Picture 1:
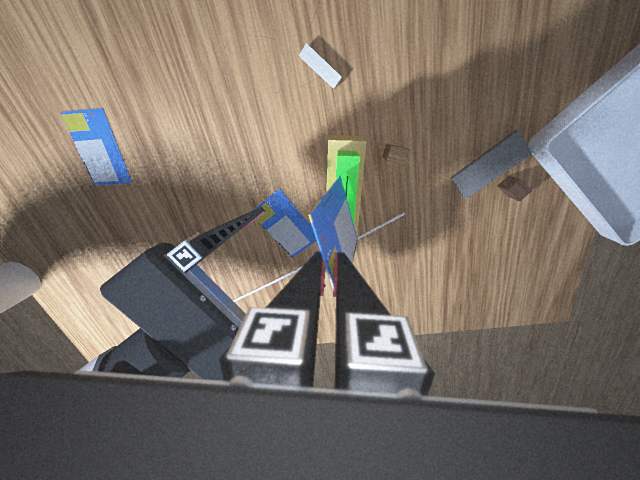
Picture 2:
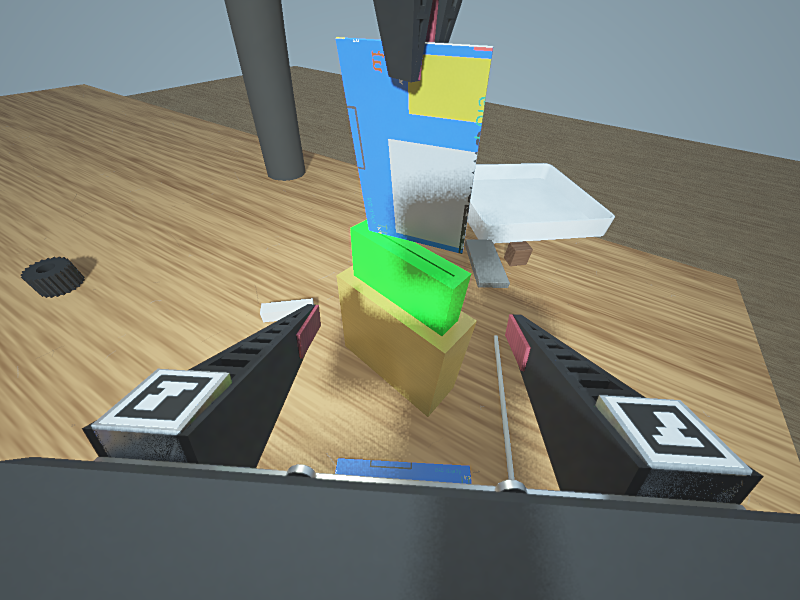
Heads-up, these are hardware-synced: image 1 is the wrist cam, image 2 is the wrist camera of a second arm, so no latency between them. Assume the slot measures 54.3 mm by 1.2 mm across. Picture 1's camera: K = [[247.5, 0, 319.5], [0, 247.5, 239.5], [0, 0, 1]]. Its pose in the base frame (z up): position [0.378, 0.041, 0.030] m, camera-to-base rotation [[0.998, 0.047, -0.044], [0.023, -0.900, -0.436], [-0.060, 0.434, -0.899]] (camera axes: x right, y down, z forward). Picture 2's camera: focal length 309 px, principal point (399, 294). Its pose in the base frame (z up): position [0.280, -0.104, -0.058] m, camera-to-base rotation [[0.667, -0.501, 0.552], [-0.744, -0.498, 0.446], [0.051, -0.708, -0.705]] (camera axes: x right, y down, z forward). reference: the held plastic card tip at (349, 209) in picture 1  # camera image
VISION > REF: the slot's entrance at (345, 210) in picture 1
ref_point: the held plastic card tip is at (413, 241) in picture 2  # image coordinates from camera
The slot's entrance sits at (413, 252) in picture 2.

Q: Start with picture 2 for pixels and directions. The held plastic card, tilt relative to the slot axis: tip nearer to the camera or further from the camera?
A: further

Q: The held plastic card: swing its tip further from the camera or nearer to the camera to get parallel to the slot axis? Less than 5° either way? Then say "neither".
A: nearer

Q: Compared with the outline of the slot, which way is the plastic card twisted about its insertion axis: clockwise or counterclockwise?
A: It's twisted counterclockwise.

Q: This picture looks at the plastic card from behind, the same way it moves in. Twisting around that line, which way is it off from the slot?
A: Counterclockwise.

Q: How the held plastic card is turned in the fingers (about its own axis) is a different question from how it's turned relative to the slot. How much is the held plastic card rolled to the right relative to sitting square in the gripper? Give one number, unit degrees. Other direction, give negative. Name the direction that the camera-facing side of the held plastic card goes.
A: 19

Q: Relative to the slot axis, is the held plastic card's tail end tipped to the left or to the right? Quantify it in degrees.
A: 5° left

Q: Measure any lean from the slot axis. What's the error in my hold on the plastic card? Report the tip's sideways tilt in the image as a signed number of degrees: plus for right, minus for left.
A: 5°

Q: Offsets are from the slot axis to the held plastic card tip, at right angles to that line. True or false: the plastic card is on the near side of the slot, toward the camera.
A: False

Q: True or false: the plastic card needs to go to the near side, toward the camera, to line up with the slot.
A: True

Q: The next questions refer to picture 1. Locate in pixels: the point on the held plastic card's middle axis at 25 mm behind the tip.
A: (344, 220)

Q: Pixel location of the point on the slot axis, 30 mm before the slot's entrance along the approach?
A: (346, 224)

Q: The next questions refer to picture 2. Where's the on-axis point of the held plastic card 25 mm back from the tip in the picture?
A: (412, 202)

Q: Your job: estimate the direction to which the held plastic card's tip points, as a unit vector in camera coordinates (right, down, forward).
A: [0.05, 0.61, 0.79]

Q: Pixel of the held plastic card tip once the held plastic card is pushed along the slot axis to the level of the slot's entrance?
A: (413, 248)

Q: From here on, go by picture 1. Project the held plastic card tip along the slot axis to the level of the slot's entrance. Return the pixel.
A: (348, 207)

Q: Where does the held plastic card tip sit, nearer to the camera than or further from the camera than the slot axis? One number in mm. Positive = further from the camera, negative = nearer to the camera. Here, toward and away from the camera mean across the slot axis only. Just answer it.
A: -2.0

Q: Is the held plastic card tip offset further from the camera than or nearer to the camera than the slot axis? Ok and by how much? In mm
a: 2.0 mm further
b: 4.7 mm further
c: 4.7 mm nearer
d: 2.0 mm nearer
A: d
